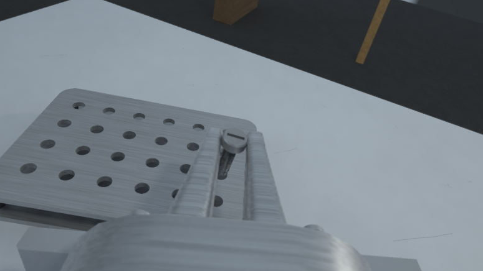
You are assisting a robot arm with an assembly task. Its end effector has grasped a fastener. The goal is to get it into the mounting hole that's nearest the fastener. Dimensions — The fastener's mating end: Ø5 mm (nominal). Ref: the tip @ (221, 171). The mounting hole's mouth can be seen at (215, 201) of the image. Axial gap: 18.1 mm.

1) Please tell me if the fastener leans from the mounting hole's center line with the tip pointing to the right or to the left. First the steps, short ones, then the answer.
Tip at (221, 171)
20 mm back along its center line: (235, 137)
If it were straight, that would be at (229, 132)
The difference has a component of 6.9 px to the right
At about 2.78 px/mm, that's 6.9 / 2.78 = 2.5 mm
Its top leans asin(2.5 / 20) = 7° that way, so its tip points to the left
Answer: left
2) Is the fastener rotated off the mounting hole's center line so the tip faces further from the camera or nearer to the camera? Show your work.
If it were straight, the fastener would be seen about 45° from end-on
It's seen about 40° from end-on
Its top leans 45 - 40 = 5° nearer to the camera, so its tip points further from the camera
Answer: further
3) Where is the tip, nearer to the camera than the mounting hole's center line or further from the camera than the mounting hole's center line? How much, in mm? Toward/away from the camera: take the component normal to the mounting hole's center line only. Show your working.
Tip at (221, 171), mounting hole at (215, 201)
Gap along the axis ≈ 18.1 mm
Pushed straight in, it lands at (215, 201)
Its miss has a component of 0.2 px nearer to the camera
Scale that way ≈ 1.83 px/mm
Offset = 0.2 / 1.83 = 0.1 mm
Answer: nearer, 0.1 mm
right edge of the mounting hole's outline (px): (223, 202)
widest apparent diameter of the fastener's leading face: 12 px
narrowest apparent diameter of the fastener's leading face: 9 px
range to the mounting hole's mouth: 15.7 cm
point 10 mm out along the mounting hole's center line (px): (219, 185)
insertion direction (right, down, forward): [-0.17, 0.78, 0.60]
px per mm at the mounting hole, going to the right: 2.4
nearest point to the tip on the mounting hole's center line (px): (221, 171)
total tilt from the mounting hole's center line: 9°
